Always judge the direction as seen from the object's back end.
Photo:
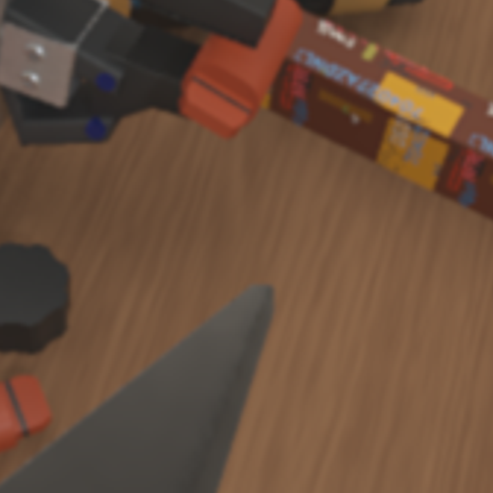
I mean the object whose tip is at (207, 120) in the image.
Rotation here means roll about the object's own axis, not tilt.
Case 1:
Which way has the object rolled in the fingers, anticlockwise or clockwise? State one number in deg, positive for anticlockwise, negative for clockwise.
13
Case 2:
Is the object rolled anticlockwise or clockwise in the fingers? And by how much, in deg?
13 deg anticlockwise
